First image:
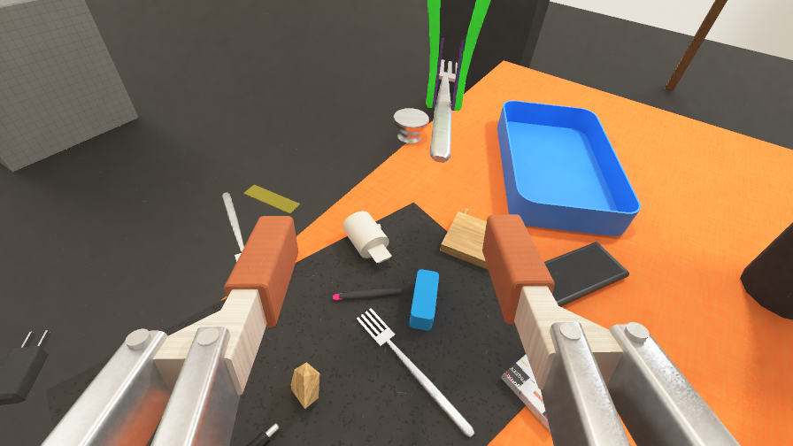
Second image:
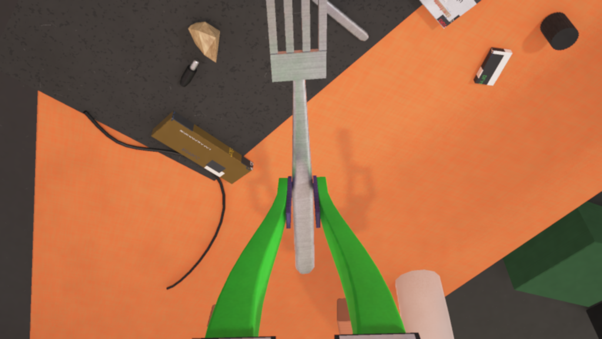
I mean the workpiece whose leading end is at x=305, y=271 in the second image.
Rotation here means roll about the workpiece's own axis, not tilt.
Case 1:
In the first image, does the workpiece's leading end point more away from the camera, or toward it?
Toward

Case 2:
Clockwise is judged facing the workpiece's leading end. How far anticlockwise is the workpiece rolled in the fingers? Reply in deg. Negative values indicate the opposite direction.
-4.9
